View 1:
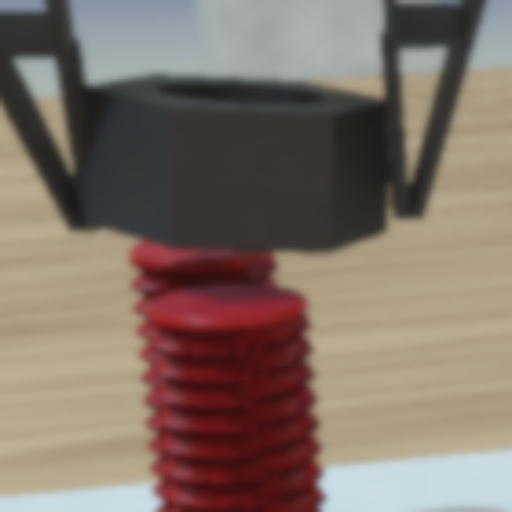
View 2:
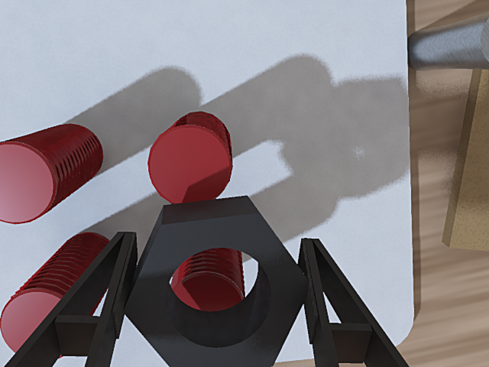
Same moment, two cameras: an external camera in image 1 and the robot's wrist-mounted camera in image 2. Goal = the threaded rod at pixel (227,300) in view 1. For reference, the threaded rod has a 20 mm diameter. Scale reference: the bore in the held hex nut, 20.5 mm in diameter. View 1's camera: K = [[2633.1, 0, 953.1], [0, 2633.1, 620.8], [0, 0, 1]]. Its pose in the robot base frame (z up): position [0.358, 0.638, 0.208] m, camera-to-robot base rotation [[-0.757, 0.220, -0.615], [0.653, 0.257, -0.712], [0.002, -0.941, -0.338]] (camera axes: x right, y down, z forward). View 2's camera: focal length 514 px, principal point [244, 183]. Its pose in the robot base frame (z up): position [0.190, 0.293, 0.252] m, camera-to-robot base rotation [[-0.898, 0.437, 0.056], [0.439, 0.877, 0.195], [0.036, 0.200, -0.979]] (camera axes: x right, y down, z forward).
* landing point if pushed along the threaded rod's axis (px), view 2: [213, 259]
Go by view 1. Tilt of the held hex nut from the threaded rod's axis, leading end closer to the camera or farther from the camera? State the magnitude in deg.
closer, 1 degree
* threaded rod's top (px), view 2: [206, 310]
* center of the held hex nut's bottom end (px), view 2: [213, 268]
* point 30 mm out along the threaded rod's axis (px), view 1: [204, 51]
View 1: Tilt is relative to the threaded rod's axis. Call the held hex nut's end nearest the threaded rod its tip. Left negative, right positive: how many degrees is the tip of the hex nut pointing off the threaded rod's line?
-5°
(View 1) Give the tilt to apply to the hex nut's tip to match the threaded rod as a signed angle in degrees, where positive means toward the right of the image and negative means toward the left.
+5°
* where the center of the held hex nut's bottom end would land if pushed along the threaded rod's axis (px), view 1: [244, 277]
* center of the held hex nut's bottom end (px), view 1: [239, 229]
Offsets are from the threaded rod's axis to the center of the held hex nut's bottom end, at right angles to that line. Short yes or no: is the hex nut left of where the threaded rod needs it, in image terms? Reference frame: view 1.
No
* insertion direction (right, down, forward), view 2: [-0.04, -0.20, 0.98]
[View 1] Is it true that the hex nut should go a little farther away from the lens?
No
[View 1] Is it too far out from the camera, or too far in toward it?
Too far out from the camera, 13.0 mm.
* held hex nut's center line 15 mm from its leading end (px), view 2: [218, 294]
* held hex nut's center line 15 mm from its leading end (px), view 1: [240, 109]
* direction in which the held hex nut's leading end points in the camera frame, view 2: [-0.13, -0.18, 0.98]
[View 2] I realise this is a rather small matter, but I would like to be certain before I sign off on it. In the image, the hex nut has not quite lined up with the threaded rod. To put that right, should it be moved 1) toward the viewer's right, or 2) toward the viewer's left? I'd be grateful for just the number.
2
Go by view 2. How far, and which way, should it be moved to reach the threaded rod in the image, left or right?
0.9 mm left
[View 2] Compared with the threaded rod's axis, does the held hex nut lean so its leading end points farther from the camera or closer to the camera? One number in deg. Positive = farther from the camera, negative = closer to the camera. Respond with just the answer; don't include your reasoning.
2
